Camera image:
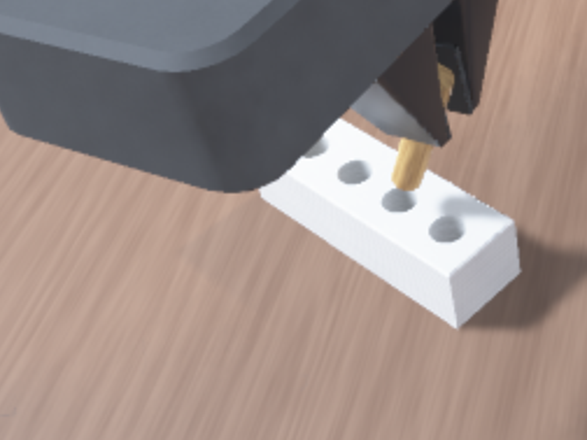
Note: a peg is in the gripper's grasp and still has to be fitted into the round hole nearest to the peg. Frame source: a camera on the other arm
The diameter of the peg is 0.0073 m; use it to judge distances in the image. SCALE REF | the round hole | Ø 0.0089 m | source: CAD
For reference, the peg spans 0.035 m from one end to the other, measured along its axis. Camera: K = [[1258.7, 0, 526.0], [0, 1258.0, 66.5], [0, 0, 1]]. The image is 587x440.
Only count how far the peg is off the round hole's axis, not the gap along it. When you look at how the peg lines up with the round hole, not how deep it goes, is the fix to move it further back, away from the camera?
Yes
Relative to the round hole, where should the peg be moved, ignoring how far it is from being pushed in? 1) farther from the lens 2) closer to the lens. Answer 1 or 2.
1
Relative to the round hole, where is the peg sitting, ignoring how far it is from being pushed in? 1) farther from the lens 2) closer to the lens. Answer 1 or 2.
2
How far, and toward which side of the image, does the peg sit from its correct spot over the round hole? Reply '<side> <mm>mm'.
right 2.5mm
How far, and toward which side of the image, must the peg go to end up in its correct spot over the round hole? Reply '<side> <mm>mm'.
left 2.5mm
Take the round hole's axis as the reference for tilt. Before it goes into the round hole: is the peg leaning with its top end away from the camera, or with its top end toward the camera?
toward
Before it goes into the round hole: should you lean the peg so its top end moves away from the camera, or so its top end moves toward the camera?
away
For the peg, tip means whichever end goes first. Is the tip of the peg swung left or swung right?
It's swung left.
